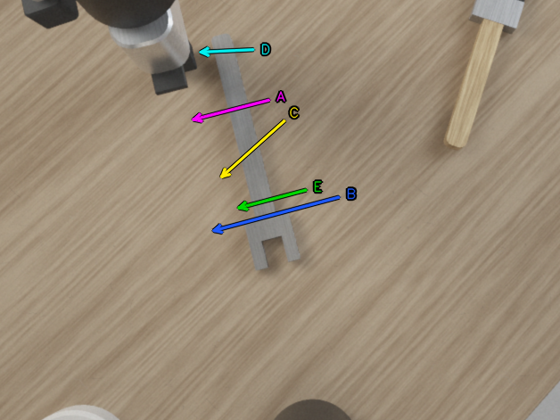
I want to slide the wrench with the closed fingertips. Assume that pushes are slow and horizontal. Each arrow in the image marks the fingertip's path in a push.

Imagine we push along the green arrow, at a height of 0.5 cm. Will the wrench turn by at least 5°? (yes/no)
yes
